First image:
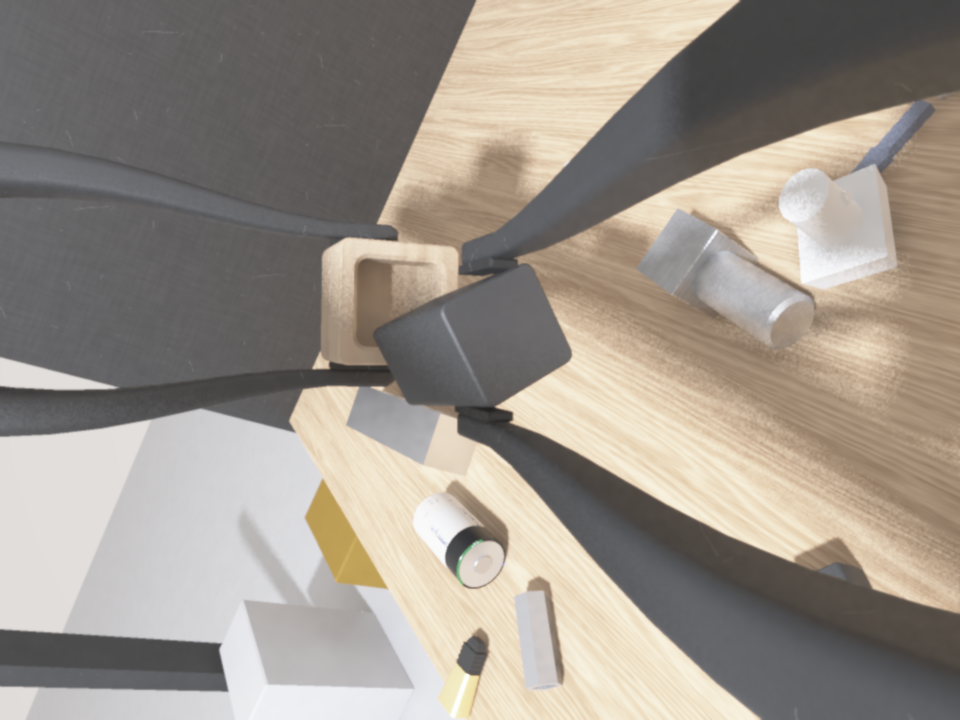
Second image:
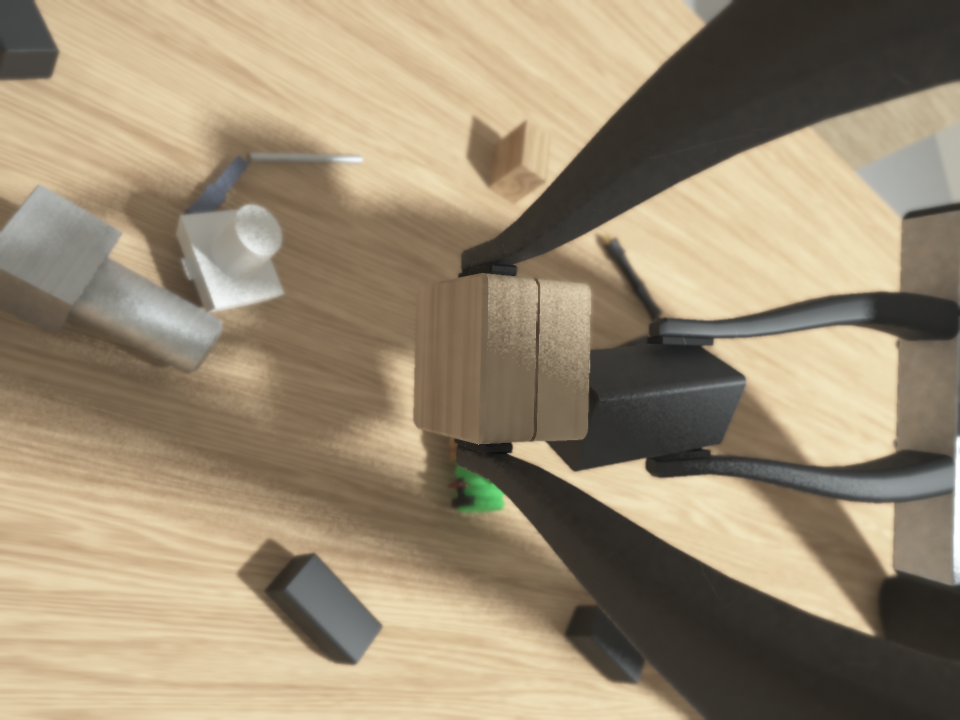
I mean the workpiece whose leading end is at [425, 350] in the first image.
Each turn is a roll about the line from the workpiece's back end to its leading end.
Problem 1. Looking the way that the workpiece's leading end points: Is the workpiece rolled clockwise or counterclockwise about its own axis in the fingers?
counterclockwise
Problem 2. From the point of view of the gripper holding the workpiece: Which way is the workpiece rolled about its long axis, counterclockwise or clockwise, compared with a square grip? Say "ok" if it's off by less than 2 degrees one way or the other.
counterclockwise
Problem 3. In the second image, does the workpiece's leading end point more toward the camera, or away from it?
toward
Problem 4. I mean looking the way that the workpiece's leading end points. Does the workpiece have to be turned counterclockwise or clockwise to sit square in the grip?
clockwise
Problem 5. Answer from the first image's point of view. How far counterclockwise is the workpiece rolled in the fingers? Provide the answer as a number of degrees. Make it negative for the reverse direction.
28
